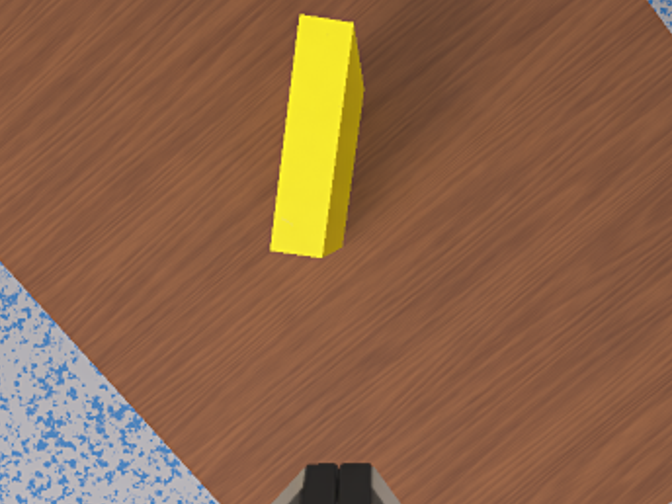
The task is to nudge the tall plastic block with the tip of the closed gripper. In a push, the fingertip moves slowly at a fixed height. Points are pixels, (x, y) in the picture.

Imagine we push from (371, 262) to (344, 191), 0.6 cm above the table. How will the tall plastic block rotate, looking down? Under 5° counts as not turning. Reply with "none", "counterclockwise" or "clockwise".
clockwise
